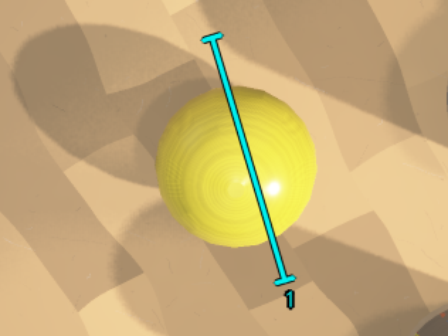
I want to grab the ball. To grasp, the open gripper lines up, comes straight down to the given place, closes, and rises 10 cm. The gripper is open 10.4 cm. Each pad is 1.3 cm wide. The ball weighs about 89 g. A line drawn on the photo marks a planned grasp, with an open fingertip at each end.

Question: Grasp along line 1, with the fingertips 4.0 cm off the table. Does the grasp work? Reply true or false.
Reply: true
